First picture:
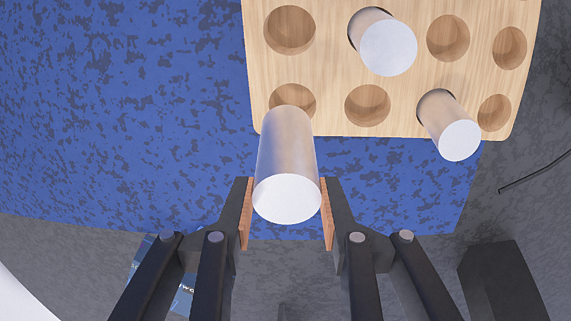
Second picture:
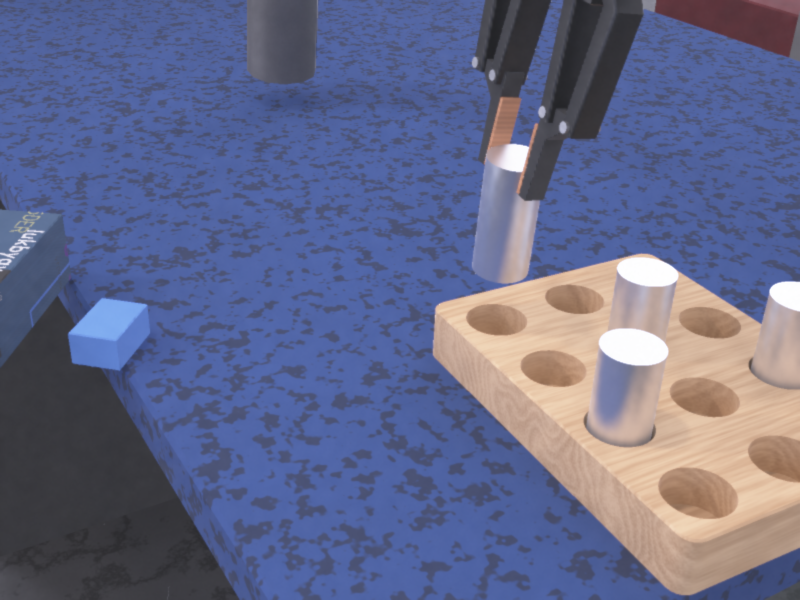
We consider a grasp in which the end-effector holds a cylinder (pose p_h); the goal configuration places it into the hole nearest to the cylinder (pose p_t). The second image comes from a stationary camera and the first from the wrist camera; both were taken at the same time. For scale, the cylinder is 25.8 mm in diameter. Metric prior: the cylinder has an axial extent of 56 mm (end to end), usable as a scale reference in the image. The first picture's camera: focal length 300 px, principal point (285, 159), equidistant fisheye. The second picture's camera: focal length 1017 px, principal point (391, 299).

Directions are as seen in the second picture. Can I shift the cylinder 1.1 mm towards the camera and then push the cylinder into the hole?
No. Swing the cylinder's back end 3° left and 4° away from the camera, pivoting on its tip. Then make that move, and slide it straight in.
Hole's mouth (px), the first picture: (292, 105)
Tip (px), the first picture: (286, 127)
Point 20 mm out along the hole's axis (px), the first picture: (290, 121)
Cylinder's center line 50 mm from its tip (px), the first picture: (286, 190)
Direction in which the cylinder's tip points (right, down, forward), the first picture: [0.00, -0.58, 0.82]
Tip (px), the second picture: (499, 267)
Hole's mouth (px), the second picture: (496, 319)
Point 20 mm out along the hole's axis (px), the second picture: (500, 282)
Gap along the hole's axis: 26.8 mm
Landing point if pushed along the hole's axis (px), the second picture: (495, 318)
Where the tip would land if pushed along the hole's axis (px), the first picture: (290, 105)
